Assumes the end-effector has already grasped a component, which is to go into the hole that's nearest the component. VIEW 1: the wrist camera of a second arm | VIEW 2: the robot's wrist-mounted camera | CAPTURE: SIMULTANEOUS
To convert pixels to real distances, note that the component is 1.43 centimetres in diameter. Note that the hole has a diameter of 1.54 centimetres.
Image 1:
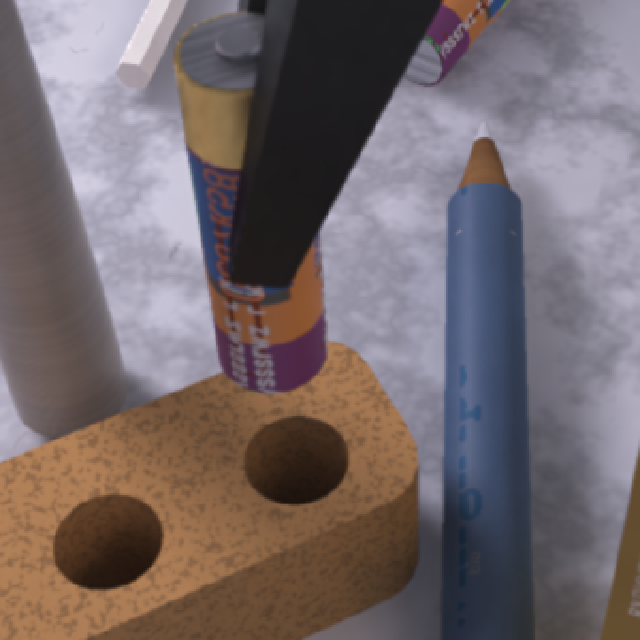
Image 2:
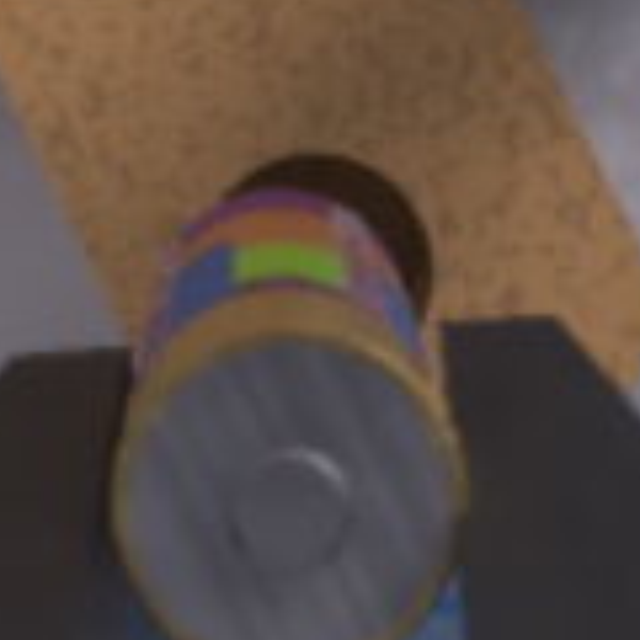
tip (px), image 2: (277, 317)
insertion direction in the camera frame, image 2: [0.02, 0.06, 1.00]
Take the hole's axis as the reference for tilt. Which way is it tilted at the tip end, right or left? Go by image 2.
left
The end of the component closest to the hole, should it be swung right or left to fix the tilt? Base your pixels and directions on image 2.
It should be swung right.
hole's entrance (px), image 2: (315, 272)
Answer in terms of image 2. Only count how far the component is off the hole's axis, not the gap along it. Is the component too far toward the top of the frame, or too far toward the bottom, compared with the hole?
Too far toward the top
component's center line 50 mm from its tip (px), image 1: (239, 50)
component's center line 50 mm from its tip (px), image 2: (289, 506)
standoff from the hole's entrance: 27.4 mm
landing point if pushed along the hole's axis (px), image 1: (287, 467)
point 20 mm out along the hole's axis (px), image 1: (287, 378)
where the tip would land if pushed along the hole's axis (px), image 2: (294, 253)
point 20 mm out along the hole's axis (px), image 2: (305, 319)
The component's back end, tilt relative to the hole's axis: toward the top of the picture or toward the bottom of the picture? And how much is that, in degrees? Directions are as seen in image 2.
0°
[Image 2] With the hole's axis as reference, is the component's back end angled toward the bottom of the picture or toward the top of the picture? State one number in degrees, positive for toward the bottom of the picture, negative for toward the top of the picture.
0
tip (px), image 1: (273, 352)
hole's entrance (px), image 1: (296, 459)
